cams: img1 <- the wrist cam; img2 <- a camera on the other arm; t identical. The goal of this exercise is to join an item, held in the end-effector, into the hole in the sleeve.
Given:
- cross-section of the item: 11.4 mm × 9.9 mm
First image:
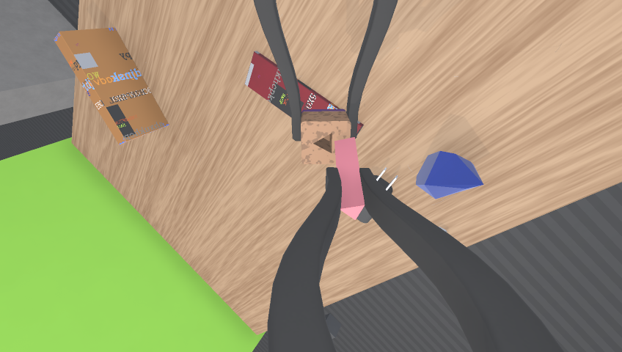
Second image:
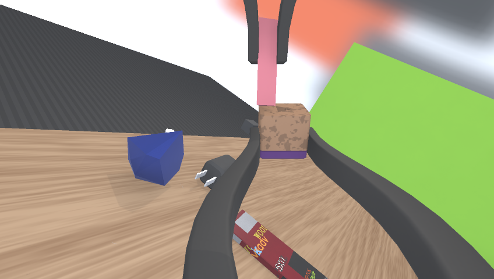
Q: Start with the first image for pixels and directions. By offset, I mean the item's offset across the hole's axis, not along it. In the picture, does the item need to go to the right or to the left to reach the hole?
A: It needs to go to the left.
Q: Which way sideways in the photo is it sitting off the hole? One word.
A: right
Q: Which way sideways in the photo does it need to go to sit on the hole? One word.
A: left
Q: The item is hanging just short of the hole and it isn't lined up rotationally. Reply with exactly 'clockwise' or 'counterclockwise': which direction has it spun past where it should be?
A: clockwise
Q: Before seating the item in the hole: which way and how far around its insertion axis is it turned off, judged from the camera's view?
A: clockwise 16°
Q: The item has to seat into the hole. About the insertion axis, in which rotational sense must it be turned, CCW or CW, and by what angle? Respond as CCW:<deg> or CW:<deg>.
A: CCW:16
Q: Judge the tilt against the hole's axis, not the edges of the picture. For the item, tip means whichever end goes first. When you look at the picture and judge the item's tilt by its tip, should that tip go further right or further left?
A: The tip should go further left.
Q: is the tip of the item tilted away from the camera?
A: no
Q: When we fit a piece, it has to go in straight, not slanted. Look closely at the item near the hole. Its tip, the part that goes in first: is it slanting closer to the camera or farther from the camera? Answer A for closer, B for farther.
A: A
